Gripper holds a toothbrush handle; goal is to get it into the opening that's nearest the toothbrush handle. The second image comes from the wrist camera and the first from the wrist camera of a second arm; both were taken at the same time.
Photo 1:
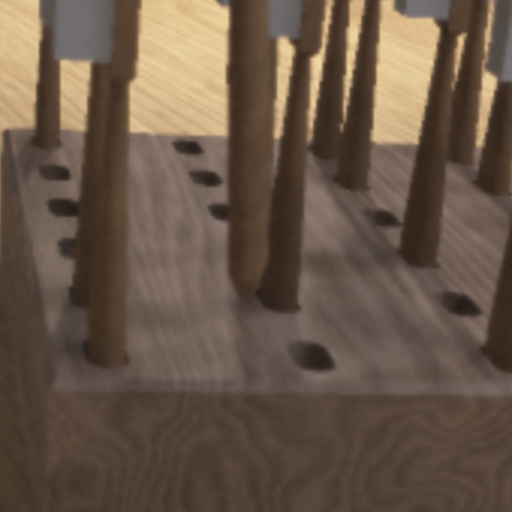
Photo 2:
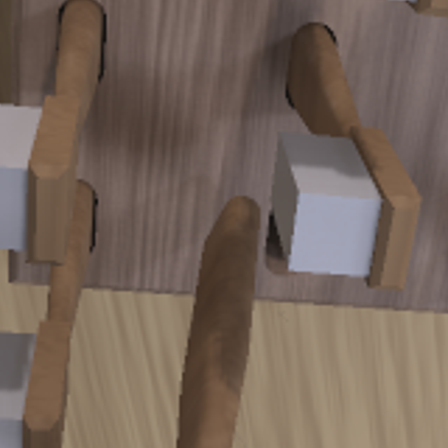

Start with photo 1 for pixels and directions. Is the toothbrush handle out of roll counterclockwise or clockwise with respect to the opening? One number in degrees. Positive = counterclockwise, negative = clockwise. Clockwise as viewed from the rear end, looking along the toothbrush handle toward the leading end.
-20

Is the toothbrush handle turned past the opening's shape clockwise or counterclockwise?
clockwise

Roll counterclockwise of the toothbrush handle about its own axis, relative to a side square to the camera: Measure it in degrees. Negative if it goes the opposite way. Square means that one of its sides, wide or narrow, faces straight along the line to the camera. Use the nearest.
-10

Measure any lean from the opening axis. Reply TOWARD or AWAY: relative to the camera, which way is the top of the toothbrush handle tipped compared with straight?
TOWARD

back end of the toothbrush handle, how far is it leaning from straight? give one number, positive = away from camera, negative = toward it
-9°

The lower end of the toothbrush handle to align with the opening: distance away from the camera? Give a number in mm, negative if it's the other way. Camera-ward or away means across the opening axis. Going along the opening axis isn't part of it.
-4
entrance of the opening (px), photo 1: [310, 355]
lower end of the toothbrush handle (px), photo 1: [248, 284]
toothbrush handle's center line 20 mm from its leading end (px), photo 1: [248, 179]
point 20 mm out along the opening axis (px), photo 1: [322, 247]
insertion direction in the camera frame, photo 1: [-0.08, 0.89, 0.44]
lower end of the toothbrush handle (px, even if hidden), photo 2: [233, 218]
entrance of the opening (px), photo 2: [287, 237]
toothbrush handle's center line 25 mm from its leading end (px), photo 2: [222, 302]
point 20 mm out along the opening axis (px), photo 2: [301, 286]
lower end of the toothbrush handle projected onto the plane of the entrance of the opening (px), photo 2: [229, 194]
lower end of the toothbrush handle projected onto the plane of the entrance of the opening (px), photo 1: [243, 341]
